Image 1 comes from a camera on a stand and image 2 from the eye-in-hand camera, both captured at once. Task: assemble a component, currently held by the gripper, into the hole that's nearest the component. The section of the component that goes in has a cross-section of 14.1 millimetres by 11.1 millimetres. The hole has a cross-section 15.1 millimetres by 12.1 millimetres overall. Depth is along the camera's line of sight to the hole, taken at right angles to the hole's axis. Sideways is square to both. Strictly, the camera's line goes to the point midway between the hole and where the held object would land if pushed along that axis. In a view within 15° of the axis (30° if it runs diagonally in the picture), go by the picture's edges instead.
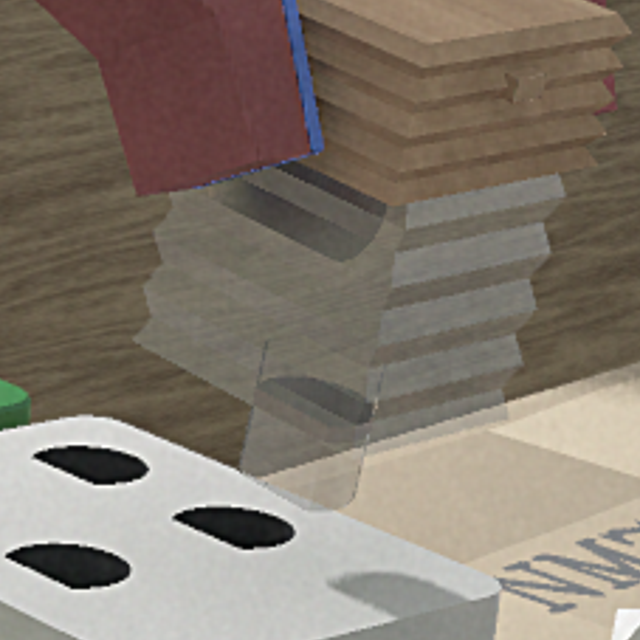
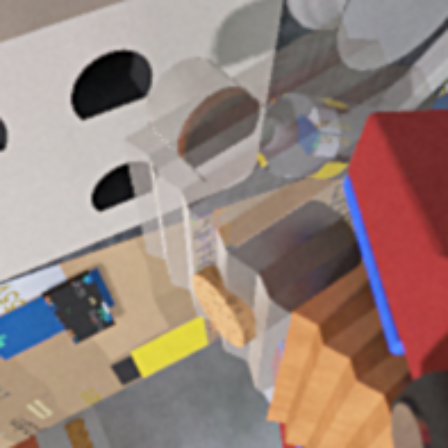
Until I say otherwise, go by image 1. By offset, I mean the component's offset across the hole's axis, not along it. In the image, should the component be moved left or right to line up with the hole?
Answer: Left
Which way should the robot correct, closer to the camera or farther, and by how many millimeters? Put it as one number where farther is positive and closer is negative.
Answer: +6 mm
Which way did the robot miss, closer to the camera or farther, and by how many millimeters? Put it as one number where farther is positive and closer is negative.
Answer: -6 mm
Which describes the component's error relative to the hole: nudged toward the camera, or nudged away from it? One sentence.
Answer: It's nudged toward the camera.
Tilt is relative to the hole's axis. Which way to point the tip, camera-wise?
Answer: Toward the camera.
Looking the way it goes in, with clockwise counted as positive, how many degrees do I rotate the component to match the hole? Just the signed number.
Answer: +4
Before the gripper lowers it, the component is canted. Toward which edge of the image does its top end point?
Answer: Right
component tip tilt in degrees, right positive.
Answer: -6
